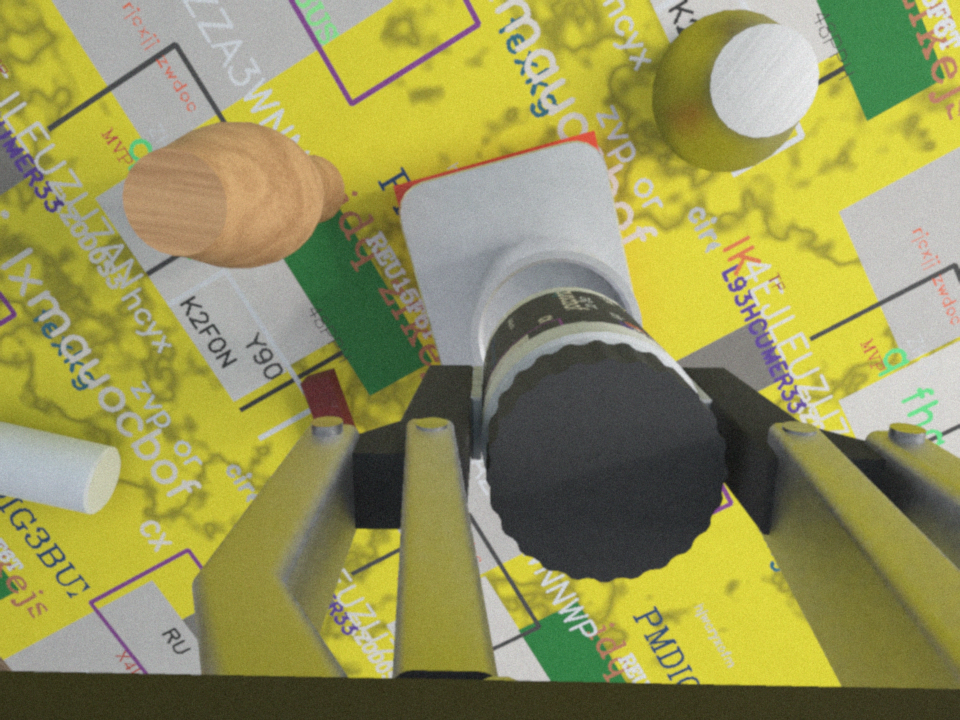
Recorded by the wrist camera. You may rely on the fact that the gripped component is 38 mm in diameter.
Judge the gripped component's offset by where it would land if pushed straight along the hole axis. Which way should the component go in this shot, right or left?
It should go right.
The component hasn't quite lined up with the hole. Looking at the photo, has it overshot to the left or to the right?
It has overshot to the left.
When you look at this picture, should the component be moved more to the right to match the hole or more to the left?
right
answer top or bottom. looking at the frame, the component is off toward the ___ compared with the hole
top
